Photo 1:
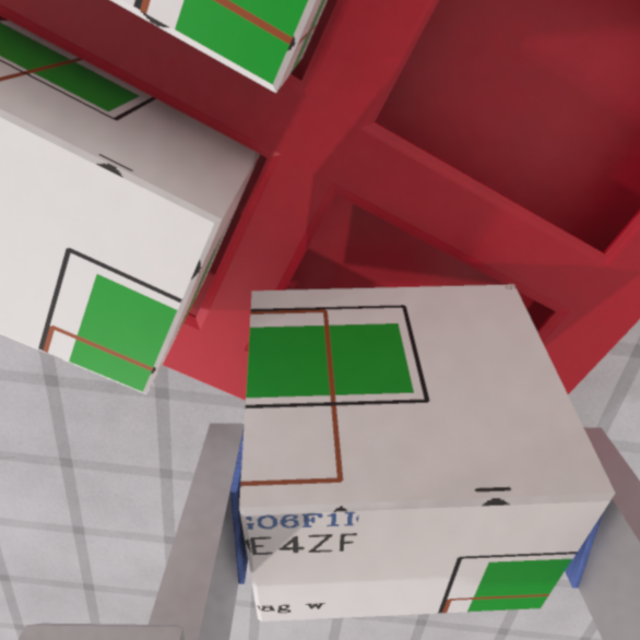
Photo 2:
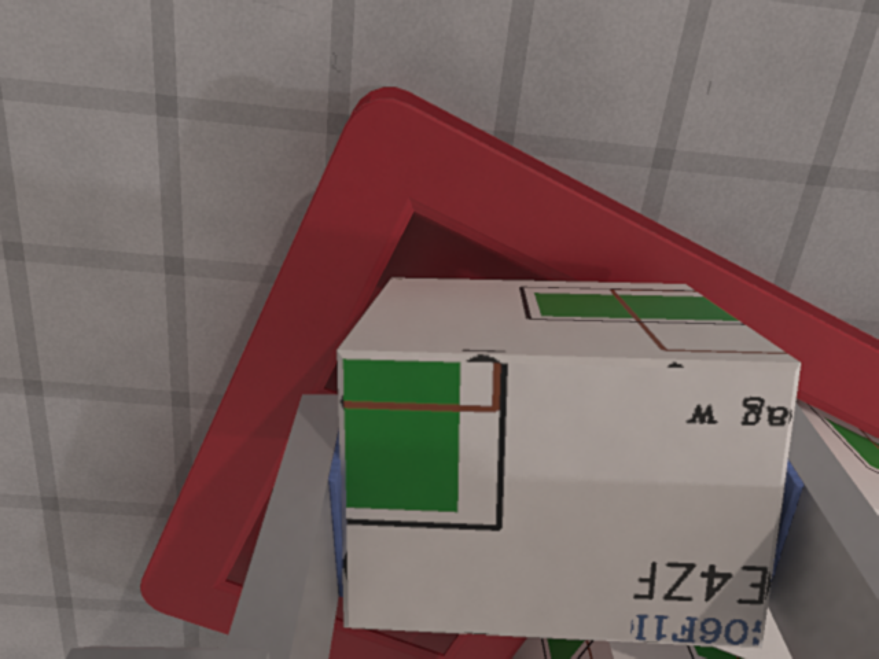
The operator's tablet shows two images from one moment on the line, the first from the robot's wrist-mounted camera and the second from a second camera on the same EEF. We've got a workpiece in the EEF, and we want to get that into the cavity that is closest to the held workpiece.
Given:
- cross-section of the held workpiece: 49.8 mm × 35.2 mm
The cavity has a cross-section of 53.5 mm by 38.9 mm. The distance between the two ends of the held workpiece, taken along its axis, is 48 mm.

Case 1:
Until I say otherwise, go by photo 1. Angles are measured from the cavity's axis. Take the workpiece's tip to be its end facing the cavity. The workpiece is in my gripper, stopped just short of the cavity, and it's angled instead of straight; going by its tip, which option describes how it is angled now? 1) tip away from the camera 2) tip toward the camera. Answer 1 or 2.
2

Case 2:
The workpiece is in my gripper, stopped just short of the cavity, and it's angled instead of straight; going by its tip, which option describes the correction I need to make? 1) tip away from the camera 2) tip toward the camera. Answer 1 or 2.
1

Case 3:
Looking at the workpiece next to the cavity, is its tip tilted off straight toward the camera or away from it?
Its tip is tilted off toward the camera.

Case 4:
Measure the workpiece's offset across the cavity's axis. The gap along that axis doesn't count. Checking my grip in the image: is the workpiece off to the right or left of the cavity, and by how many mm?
Left, 5.8 mm

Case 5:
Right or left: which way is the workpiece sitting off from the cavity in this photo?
left

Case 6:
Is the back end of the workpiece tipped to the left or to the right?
right

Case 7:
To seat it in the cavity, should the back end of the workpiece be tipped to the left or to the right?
left

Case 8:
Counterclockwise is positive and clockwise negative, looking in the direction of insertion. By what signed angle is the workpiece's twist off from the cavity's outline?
+26.8°
